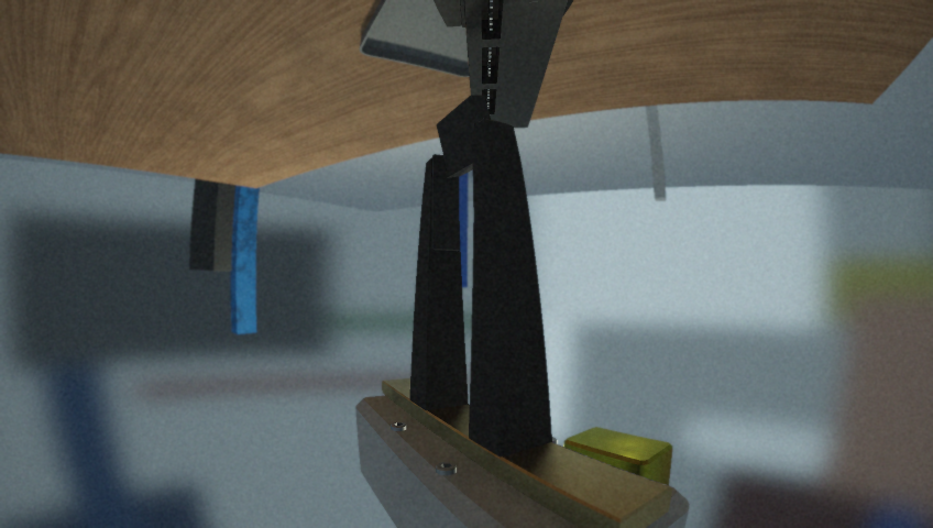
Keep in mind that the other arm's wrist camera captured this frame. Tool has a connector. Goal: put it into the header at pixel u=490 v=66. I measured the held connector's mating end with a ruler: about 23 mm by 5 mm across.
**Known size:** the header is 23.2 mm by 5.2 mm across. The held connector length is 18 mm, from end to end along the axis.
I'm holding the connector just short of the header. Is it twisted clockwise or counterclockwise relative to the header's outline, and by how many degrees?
Clockwise, 31 degrees.
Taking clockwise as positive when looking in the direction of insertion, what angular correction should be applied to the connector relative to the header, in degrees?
-31°
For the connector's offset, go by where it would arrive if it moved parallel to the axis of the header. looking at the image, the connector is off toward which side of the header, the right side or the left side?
the left side
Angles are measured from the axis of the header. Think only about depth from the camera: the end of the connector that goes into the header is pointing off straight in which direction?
Toward the camera
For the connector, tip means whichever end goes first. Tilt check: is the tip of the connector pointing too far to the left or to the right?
left
